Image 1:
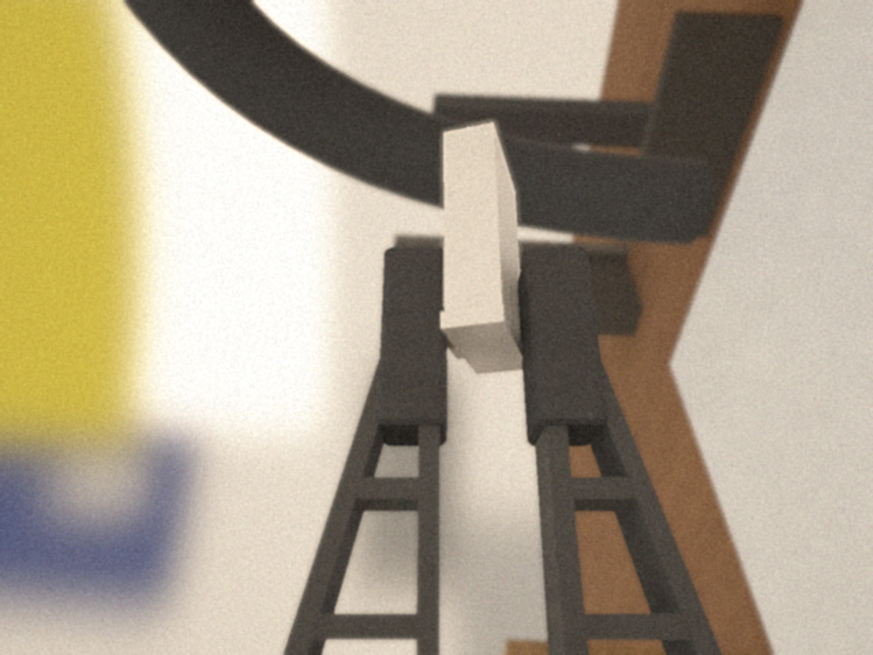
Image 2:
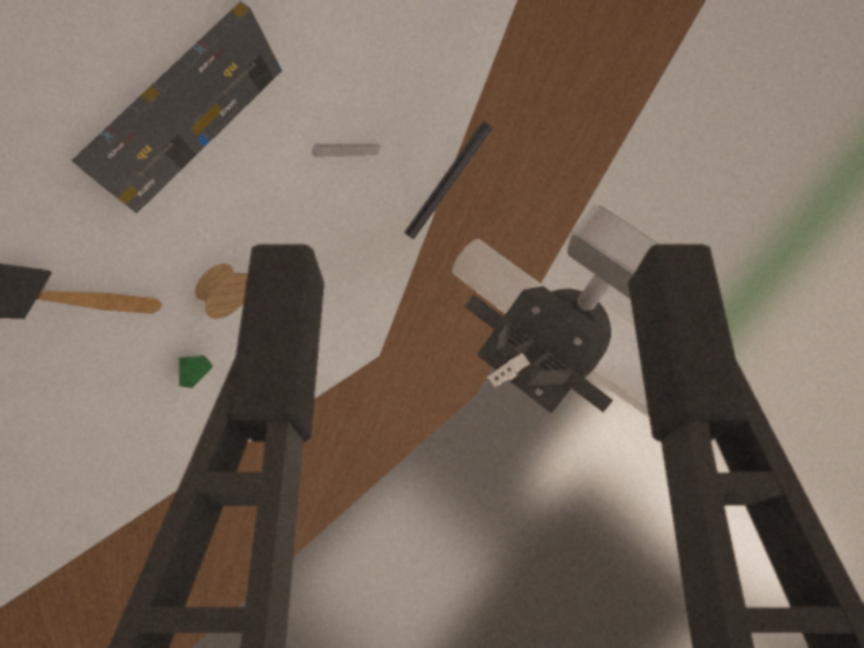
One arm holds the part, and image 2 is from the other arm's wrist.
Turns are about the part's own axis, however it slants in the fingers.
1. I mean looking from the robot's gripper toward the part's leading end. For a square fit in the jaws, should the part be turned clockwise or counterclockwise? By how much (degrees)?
17° clockwise
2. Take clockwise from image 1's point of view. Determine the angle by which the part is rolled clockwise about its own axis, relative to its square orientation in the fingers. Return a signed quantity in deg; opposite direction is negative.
-17
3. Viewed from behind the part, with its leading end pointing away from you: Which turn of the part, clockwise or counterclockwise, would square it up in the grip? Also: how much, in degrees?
17° clockwise
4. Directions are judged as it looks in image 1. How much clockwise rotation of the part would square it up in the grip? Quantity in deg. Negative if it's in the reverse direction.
17
